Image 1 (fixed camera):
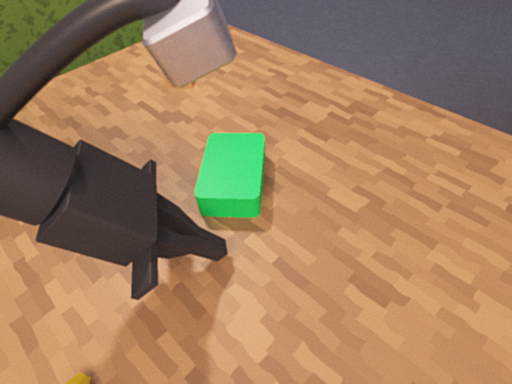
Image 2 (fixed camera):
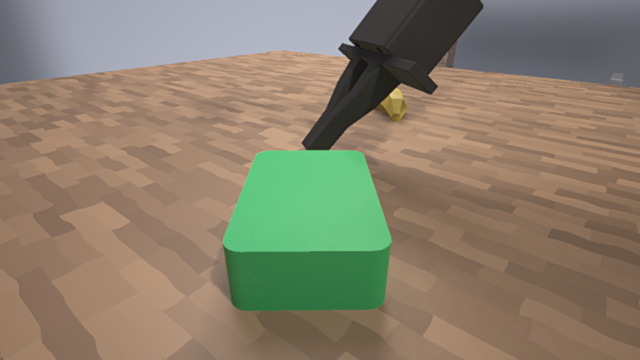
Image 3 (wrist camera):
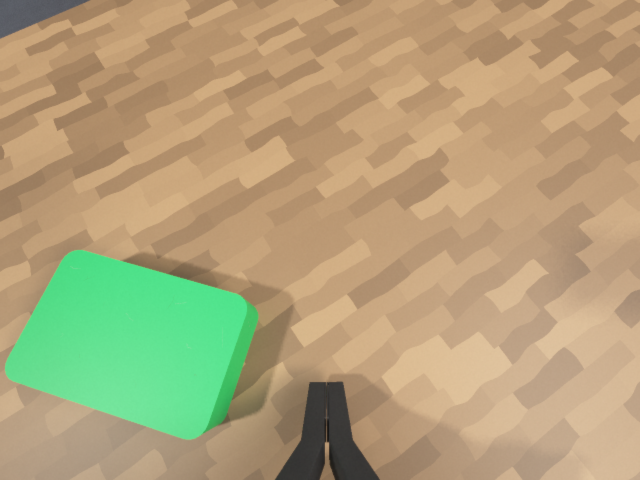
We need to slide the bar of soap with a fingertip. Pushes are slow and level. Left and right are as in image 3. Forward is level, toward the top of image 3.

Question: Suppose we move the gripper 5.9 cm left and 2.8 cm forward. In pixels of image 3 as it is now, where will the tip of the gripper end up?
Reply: (199, 327)

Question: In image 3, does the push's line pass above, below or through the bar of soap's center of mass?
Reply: Above it

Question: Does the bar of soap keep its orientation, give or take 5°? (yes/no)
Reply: no

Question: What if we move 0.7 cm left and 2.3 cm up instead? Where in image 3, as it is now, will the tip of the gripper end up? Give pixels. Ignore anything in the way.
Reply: (306, 398)
